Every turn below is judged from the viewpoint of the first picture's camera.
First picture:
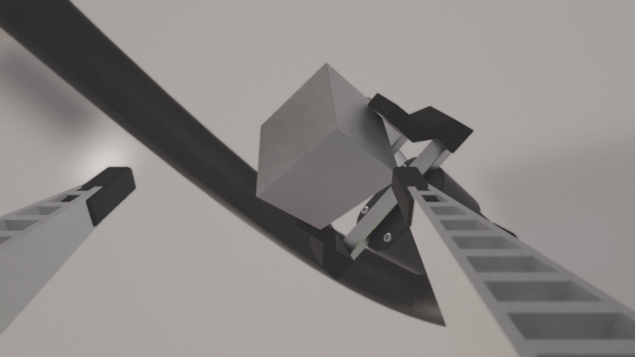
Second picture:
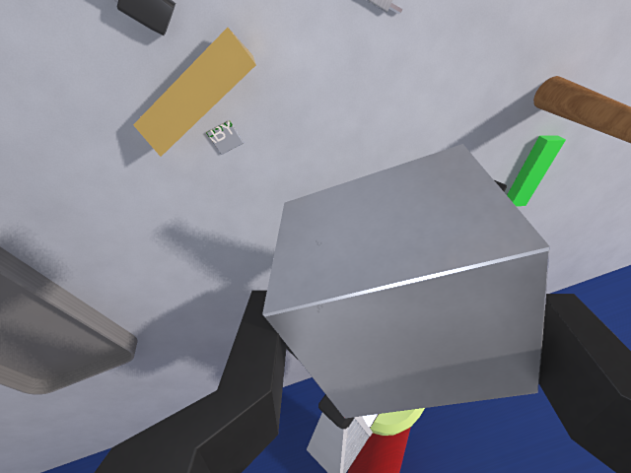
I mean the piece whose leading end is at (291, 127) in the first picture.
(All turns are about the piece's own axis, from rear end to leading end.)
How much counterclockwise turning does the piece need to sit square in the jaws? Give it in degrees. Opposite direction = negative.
22.1
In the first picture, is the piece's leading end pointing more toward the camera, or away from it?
toward
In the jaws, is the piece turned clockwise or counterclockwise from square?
clockwise
